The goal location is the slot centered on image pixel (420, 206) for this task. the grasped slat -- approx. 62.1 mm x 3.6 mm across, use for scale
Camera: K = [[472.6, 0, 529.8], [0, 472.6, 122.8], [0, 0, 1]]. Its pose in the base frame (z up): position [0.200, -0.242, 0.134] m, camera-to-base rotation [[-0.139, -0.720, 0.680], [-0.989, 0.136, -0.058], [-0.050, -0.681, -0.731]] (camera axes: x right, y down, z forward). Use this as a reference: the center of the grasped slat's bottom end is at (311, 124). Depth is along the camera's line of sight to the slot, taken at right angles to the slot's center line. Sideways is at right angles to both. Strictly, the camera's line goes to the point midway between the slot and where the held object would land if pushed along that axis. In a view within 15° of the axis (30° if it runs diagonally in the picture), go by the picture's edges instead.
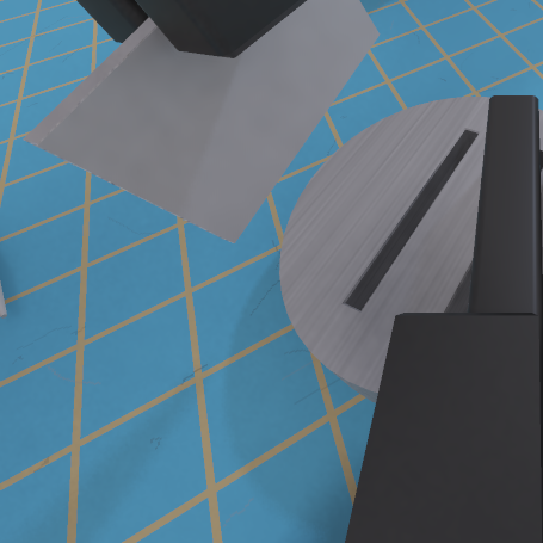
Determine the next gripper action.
Tilt the grasped slat's top 10 degrees right and 5 degrees to the far side, pivoting on its lower end. Shift the grasped slat 15.8 mm right and 12.9 mm to the near side. Then push it straight in.

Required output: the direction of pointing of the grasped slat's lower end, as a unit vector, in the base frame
[0.15, -0.13, -0.98]

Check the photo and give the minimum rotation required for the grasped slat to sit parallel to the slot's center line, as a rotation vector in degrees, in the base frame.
[7, 8, 0]

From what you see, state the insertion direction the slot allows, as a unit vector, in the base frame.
[0.00, 0.00, -1.00]

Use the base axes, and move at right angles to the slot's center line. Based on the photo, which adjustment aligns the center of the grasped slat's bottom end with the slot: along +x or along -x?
-x

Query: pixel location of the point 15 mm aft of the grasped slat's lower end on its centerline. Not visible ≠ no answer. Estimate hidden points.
(274, 88)

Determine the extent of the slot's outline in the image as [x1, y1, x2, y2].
[344, 128, 478, 310]

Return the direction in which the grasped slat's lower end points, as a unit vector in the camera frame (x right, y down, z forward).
[0.15, 0.54, 0.82]

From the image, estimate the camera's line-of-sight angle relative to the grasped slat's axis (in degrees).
47 degrees

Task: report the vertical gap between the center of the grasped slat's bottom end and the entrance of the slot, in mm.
33.2 mm

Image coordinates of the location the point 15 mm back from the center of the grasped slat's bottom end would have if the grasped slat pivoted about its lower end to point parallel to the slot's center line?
(285, 79)
